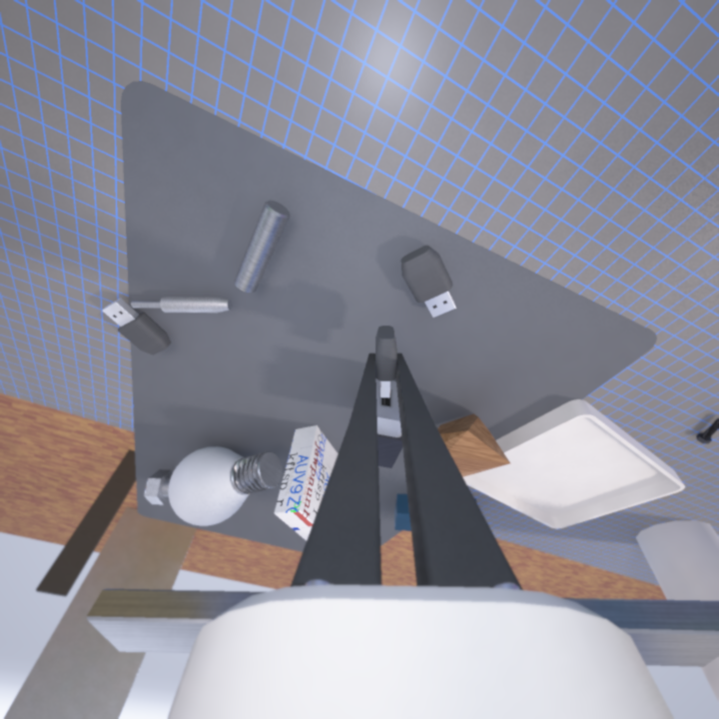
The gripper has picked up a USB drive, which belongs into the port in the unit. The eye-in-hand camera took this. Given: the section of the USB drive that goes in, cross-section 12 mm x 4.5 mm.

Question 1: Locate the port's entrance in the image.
[386, 397]
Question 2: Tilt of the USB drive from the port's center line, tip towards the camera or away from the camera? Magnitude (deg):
towards, 6°
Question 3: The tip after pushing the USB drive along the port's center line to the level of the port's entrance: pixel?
[380, 403]
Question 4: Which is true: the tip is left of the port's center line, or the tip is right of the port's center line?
left
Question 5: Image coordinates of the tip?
[384, 390]
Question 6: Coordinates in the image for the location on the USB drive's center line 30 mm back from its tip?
[386, 339]
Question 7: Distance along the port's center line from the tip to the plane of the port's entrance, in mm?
10.0 mm
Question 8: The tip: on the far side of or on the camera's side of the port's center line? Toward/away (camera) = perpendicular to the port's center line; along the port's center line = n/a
camera's side
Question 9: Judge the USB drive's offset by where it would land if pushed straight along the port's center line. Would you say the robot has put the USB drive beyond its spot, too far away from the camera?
No
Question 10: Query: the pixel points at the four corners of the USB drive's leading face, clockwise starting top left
[380, 383], [388, 383], [389, 398], [380, 398]
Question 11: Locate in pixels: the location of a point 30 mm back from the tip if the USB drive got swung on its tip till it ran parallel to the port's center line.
[401, 347]
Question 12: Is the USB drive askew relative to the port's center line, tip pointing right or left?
right
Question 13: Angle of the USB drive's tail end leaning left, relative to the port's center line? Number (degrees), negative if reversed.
+15
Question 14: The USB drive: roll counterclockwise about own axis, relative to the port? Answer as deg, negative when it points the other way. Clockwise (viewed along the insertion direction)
+1
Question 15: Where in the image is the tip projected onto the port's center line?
[391, 384]
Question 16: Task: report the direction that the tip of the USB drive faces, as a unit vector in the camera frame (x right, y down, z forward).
[0.02, 0.85, 0.53]
